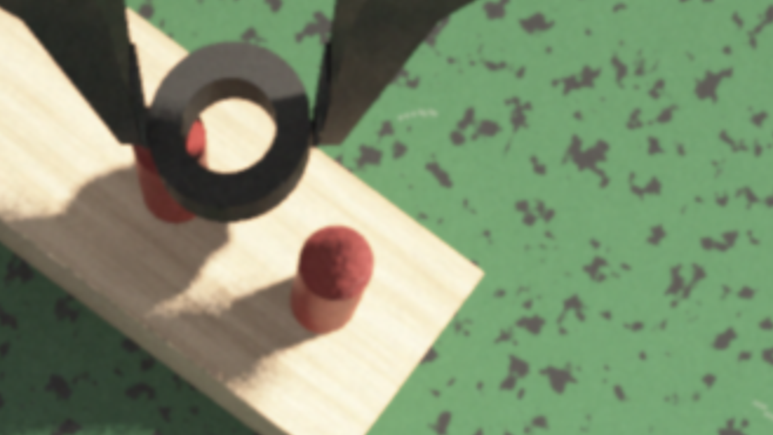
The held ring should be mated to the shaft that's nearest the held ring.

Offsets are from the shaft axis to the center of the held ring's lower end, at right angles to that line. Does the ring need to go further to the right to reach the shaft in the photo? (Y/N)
N

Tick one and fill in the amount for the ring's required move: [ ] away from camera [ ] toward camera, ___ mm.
Away from camera, 2.3 mm

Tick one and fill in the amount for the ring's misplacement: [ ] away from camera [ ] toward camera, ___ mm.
Toward camera, 2.3 mm

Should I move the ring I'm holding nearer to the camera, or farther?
I should move it farther.

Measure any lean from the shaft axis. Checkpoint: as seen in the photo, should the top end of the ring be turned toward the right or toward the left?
right
